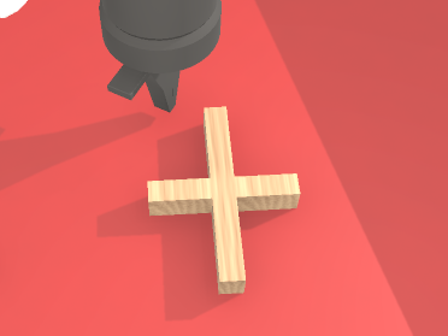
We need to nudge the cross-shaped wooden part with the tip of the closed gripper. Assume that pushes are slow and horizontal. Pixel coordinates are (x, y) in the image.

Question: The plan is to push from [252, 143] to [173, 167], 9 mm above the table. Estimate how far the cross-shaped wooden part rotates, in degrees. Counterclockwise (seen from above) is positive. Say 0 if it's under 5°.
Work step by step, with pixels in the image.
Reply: In the image, it goes mostly left.
The center of mass is at [222, 194].
The push's line passes above the center of mass.
Pushing left, above the center of mass, turns it counterclockwise.
Answer: 40
